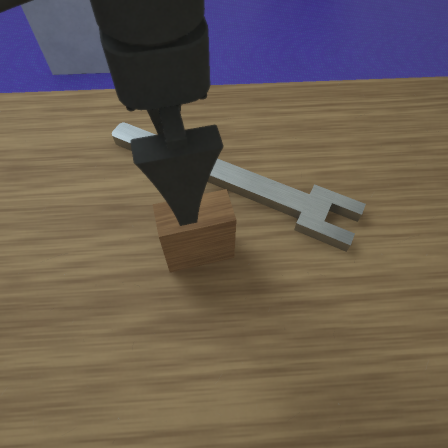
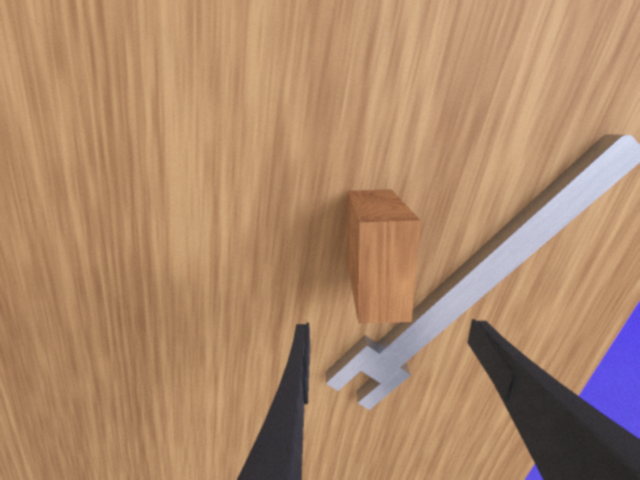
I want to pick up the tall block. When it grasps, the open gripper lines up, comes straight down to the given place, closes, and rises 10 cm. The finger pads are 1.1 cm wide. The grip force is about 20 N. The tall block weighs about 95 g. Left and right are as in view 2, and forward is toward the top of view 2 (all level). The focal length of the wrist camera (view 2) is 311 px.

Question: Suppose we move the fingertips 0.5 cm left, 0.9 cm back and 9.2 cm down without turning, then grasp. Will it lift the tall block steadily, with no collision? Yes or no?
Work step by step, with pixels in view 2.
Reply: Open fingertips: (307, 254) and (398, 252)
Their height above the table: 4.2 cm
Way in: a finger hits the tall block at (413, 266).
Answer: No

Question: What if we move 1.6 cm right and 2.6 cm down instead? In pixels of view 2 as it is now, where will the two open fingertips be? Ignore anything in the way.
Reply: (347, 297) and (479, 294)

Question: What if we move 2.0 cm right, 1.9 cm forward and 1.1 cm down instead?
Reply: (360, 275) and (515, 272)
